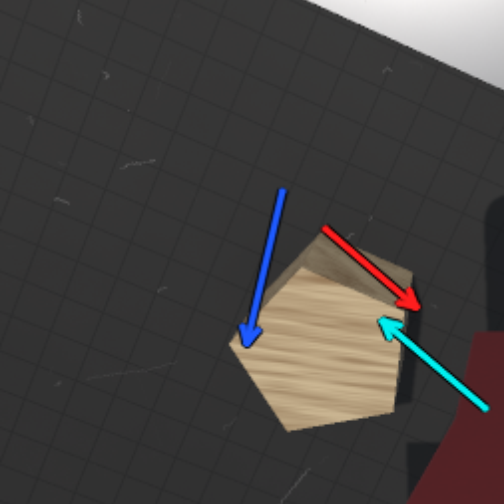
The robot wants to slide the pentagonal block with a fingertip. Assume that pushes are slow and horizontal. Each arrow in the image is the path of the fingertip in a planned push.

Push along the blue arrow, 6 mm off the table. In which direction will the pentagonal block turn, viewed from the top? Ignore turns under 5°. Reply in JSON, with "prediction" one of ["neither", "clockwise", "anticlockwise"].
{"prediction": "anticlockwise"}

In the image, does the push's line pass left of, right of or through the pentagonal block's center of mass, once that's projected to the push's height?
Left of it

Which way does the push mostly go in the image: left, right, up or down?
down
